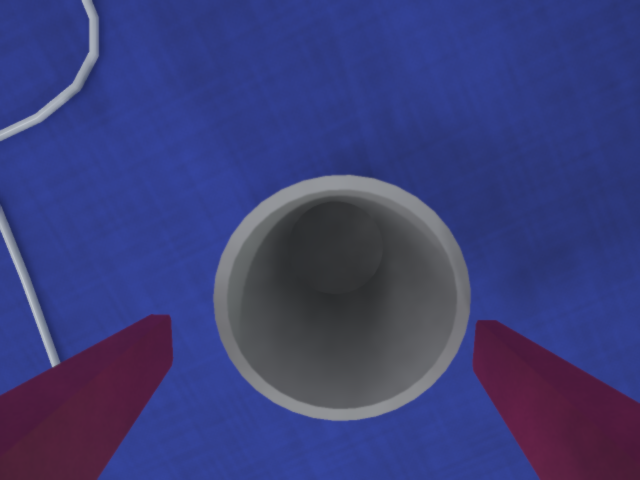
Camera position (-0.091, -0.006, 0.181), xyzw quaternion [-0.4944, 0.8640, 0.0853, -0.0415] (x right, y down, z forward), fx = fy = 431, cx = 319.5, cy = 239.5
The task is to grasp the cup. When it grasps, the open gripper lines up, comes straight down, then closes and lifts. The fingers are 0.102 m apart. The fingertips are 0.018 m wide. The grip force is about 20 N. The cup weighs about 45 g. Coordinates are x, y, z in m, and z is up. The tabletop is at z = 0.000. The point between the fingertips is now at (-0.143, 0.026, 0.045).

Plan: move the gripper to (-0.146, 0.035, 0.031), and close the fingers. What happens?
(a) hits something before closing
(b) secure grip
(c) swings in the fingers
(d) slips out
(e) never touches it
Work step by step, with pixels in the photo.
Open fingertips: (169, 340) and (442, 345)
Their height above the table: 0.031 m
Way in: clear.
The fingers overlap it by 0.044 m from their tips.
They meet a corner or a slope.
That's too steep for friction to hold.
Answer: d

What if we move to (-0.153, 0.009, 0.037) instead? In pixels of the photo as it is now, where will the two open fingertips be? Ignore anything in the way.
(236, 329) and (524, 334)

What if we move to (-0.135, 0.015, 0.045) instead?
(186, 303) and (493, 309)

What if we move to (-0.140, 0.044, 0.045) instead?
(123, 355) and (421, 361)

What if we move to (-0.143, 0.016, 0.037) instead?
(204, 315) and (493, 320)

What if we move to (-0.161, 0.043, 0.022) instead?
(183, 370) and (437, 375)

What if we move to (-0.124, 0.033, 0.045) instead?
(124, 303) and (430, 309)

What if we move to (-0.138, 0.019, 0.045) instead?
(181, 318) and (486, 323)
